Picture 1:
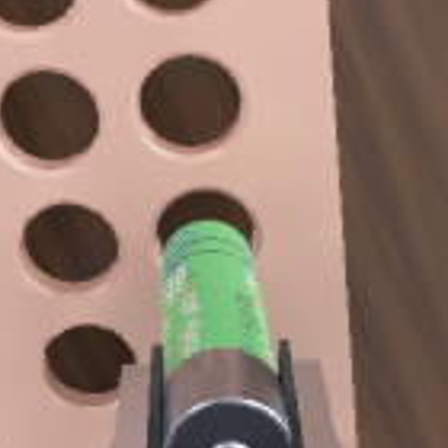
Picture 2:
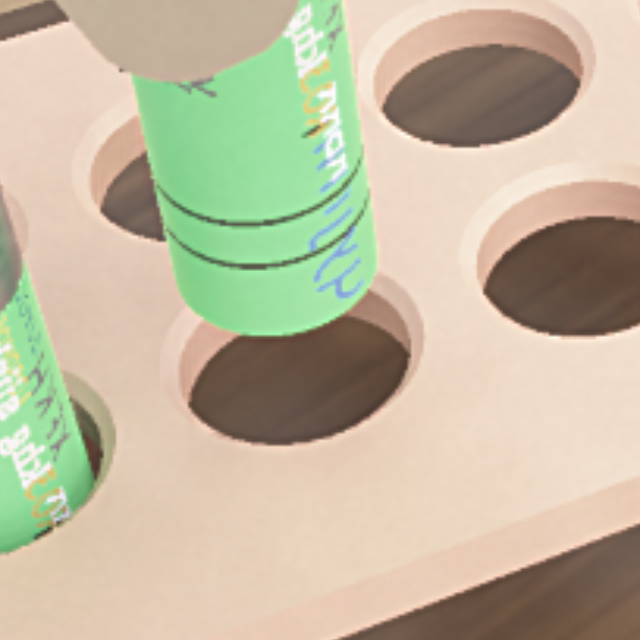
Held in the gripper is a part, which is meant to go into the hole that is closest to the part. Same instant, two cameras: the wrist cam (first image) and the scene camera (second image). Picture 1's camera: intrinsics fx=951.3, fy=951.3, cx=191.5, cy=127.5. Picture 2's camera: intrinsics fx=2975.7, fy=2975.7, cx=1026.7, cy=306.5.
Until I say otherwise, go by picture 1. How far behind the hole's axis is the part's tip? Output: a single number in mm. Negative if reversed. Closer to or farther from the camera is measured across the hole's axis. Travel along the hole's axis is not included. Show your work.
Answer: Picture 1: tip at [206, 261], hole at [205, 238]
Picture 2: tip at [277, 265], hole at [292, 348]
Let g be the gap along the axis, d the offset away from picture 1's camera, and s the offset to the right in picture 1
s ≈ 0.2 mm
In picture 1 it looks 3.6 mm out along the axis: 0.43 g + 0.9 d = 3.6
In picture 2 it looks 6.1 mm out along the axis: 0.7 g - 0.05 d - 0.71 s = 6.1
Solving: g = 8.9 mm, d = -0.3 mm
So: -0.3

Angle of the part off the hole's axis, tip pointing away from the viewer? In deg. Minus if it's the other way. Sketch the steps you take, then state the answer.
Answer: If it were straight, the part would be seen about 27° from end-on
It's seen about 25° from end-on
Its back end leans 27 - 25 = 2° toward the viewer, so its tip points away from the viewer
So: 2

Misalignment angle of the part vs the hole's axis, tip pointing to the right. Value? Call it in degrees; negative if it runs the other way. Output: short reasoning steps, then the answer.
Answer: Tip at [206, 261]
30 mm back along its center line: [218, 360]
If it were straight, that would be at [209, 367]
The difference has a component of 9.2 px to the right
At about 7.73 px/mm, that's 9.2 / 7.73 = 1.2 mm
Its back end leans asin(1.2 / 30) = 2° that way, so its tip points to the left
So: -2
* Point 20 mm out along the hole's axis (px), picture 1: [206, 297]
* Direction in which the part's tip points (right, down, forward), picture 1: [-0.03, -0.29, 0.96]
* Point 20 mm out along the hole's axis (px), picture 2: [246, 151]
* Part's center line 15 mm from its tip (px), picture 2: [250, 114]
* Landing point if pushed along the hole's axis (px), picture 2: [297, 349]
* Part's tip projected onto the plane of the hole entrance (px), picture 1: [206, 237]

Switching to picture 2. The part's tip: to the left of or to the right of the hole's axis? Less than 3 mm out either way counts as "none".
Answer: none
